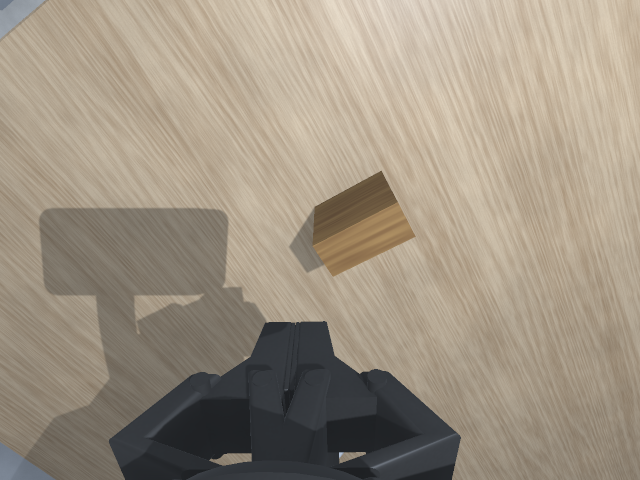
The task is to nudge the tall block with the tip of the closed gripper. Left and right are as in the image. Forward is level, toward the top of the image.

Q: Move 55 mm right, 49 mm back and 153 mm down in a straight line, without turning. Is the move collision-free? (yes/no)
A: no
